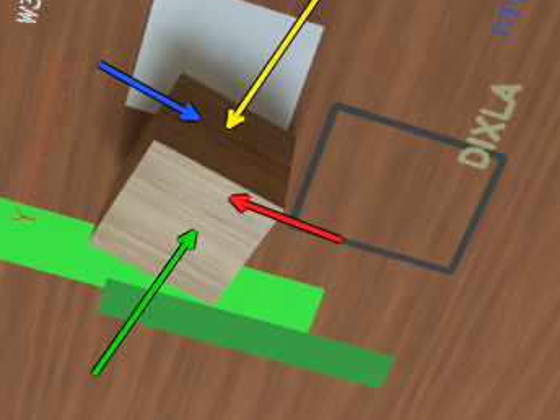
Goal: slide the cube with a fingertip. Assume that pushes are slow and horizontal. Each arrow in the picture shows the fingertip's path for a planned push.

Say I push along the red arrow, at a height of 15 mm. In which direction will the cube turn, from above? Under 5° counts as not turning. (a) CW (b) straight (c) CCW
b
